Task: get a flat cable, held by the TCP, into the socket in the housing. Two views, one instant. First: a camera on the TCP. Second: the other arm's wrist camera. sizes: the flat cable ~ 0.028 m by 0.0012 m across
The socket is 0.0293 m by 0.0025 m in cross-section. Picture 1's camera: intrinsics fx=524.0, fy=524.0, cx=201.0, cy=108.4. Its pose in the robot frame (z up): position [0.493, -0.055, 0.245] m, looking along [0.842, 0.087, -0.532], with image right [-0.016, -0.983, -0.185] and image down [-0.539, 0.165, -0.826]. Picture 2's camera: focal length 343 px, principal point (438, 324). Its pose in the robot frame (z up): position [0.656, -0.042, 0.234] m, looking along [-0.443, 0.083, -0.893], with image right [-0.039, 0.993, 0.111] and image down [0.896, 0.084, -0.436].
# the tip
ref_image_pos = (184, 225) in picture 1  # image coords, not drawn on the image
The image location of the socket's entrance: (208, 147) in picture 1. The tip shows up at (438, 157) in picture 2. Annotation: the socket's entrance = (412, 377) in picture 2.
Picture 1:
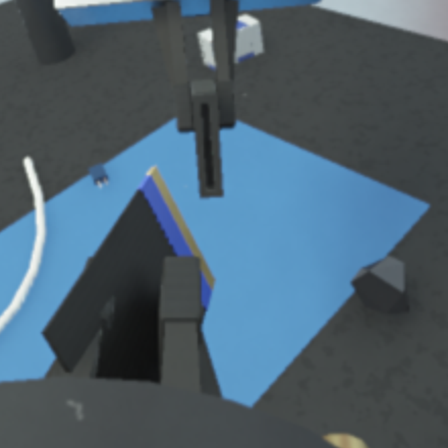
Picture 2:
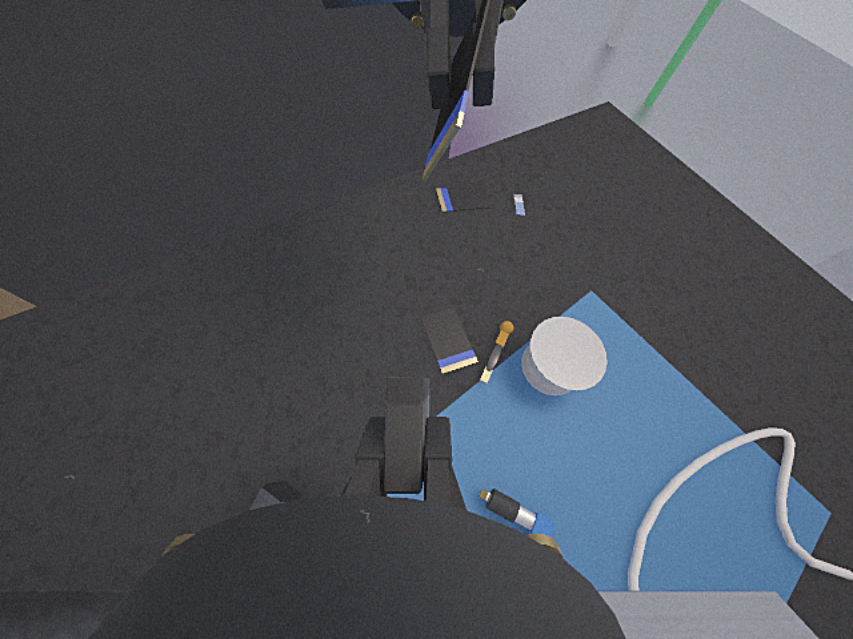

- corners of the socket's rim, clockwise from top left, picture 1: (201, 104), (208, 103), (214, 189), (207, 190)
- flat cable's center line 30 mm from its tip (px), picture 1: (141, 325)
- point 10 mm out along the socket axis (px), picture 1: (209, 158)
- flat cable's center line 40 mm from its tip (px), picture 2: (467, 41)
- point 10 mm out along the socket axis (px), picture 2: (412, 340)
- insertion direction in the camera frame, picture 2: [-0.01, 0.99, -0.15]
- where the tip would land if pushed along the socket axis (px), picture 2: (436, 378)
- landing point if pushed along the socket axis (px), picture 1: (186, 134)
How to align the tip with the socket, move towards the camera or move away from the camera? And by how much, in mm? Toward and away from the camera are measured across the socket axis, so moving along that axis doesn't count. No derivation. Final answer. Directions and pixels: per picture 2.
away, 5.4 mm
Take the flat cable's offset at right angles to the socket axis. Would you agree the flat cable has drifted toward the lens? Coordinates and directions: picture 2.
Yes
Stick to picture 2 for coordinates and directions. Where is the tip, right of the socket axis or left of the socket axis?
right
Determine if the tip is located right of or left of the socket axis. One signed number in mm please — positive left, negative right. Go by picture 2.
-6.4
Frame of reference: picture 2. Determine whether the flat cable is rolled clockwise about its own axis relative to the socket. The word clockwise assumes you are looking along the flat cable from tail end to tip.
no
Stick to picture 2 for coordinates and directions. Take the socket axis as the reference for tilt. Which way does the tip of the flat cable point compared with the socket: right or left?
Left
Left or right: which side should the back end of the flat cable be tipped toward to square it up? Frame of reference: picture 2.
Left
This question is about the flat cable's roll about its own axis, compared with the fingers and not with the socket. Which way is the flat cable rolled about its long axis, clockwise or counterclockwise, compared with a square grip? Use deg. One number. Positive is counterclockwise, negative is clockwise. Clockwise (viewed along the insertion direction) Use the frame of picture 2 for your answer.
+27
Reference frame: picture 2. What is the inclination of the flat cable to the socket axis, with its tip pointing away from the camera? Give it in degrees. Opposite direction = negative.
-1
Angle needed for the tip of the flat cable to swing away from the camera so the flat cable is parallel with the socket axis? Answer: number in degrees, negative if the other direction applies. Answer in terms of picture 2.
+1
